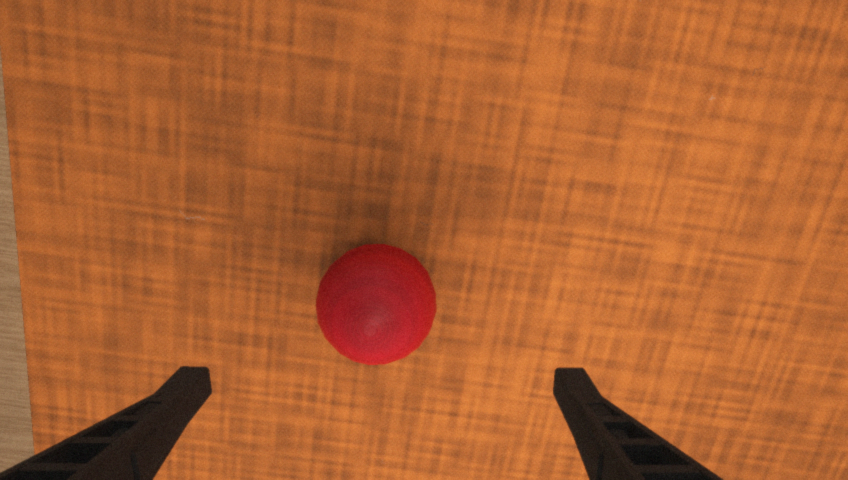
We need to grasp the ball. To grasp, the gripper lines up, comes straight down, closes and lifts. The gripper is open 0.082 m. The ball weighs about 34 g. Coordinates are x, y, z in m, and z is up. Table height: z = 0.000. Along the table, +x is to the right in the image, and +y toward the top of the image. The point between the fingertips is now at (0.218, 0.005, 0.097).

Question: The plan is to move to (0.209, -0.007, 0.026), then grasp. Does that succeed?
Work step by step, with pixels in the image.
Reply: Open fingertips: (272, 306) and (478, 307)
Their height above the table: 0.026 m
Way in: clear.
The fingers overlap it by 0.022 m from their tips.
Width at the pads: 0.046 m
Once gripped, the pads press on it about 10° from head-on.
Weight: about 34 g
Center of mass: (376, 303), 0.001 m horizontally from the middle of where it's gripped
The pads can hold that.
Answer: Yes.
